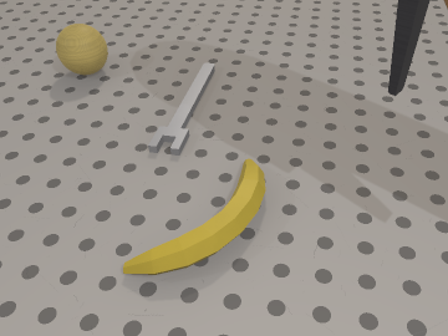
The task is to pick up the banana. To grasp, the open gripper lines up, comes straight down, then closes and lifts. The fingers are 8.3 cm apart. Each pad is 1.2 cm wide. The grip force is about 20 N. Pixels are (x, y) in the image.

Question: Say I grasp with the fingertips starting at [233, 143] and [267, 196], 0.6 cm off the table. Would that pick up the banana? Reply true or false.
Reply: false
